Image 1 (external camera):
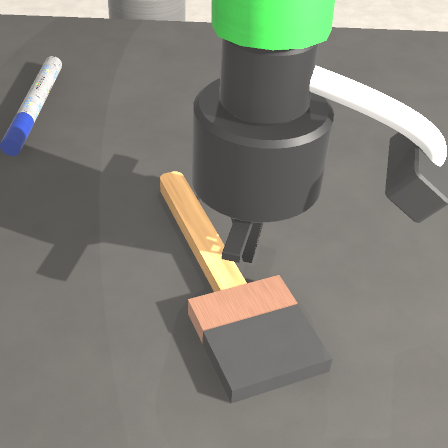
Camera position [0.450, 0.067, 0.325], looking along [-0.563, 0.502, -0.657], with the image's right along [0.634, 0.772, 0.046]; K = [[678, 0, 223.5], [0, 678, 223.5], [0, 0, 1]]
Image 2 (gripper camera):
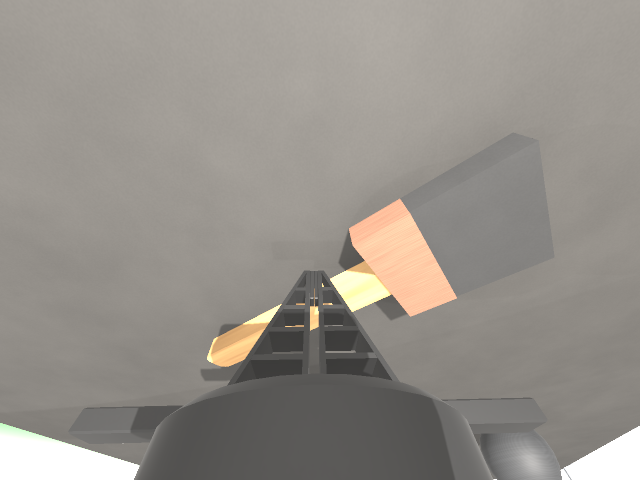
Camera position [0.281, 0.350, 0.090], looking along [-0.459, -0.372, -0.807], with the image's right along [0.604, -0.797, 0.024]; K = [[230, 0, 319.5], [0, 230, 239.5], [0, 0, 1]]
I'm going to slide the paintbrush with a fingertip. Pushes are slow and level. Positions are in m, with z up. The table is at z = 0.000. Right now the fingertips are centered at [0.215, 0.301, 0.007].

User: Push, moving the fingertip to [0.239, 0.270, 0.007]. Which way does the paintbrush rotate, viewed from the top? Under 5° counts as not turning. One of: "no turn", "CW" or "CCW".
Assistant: no turn

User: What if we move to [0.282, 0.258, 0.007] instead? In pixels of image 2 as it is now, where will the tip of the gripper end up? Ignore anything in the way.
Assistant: [484, 226]

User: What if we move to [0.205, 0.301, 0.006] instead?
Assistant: [303, 284]
